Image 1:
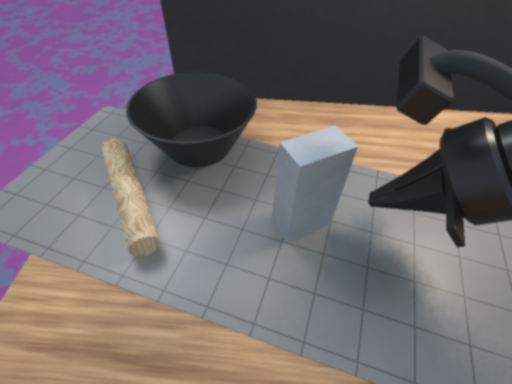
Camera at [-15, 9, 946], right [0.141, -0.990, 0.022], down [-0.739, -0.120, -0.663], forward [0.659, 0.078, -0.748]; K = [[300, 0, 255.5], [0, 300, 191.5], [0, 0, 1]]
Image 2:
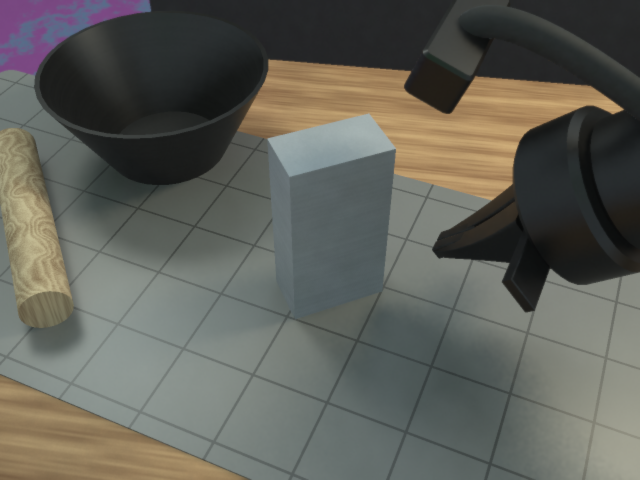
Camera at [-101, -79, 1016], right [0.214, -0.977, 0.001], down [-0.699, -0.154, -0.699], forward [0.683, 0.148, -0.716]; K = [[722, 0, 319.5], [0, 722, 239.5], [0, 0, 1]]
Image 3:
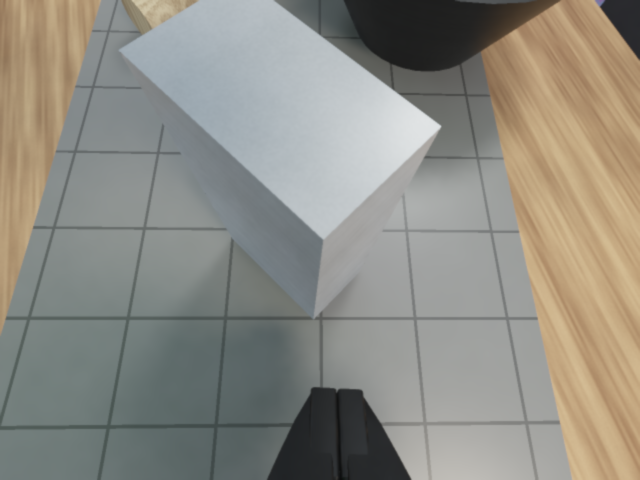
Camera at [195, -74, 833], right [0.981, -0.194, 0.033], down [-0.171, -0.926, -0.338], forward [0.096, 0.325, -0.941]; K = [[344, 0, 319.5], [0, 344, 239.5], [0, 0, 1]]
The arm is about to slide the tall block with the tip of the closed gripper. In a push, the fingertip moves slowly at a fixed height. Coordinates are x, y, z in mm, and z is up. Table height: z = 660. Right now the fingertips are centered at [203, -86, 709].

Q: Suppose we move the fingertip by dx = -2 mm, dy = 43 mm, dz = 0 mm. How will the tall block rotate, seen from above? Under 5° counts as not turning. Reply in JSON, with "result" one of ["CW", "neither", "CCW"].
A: {"result": "neither"}

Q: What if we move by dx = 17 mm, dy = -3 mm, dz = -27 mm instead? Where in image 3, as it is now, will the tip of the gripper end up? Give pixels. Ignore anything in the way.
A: [374, 389]

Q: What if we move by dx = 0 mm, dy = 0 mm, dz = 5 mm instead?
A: [337, 397]
